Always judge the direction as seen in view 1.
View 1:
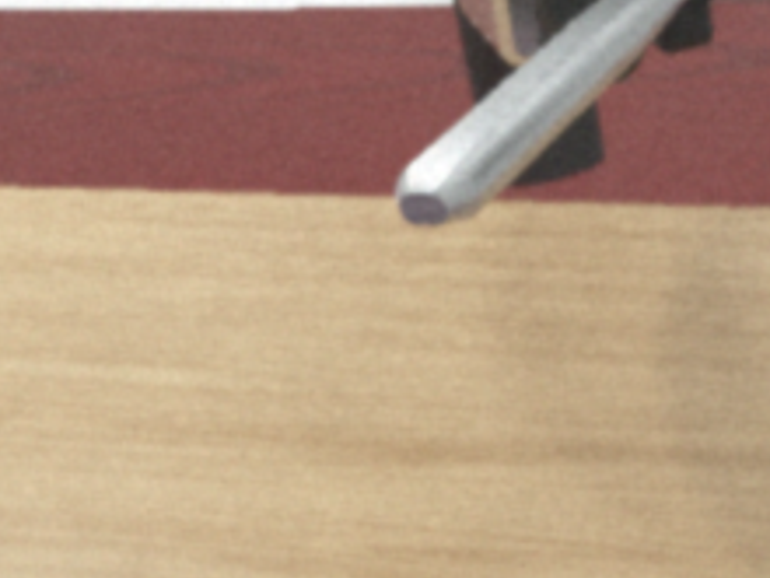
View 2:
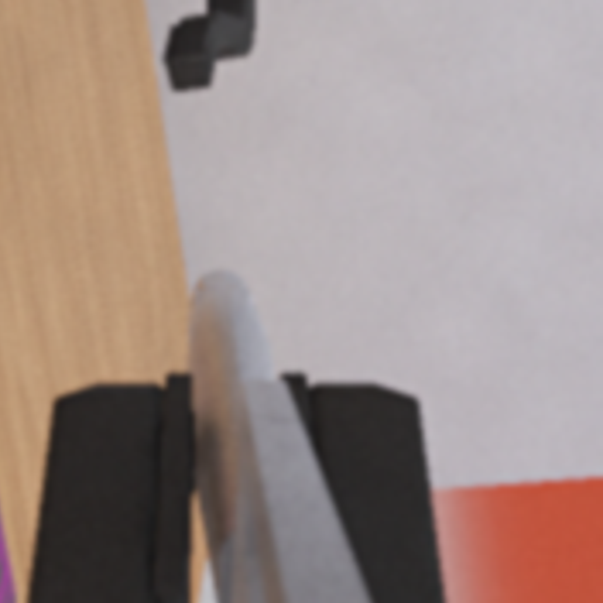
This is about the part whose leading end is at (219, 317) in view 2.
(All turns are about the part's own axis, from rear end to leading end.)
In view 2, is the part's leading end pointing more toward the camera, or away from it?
away
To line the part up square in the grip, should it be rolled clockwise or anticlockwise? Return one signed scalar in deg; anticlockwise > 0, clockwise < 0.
-3
